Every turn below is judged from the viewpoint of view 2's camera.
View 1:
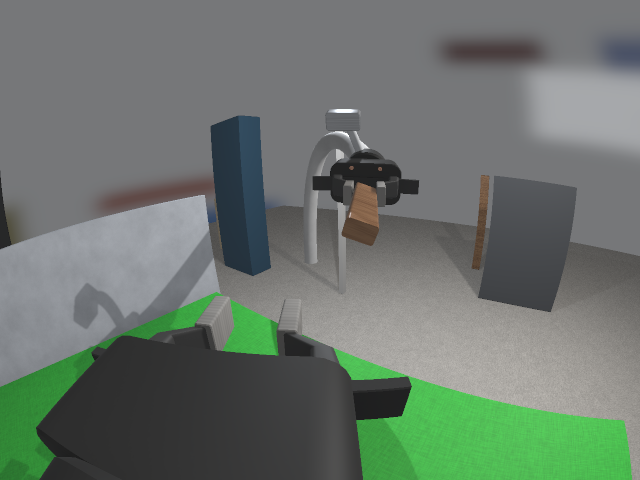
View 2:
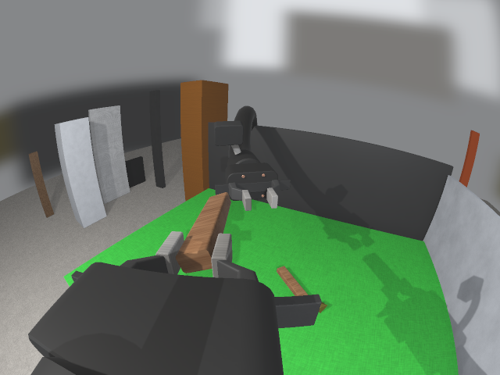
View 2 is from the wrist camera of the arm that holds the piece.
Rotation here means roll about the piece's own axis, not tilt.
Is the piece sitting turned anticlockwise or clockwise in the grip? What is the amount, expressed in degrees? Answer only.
17° anticlockwise
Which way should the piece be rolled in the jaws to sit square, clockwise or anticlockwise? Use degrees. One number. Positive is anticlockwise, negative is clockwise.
-17
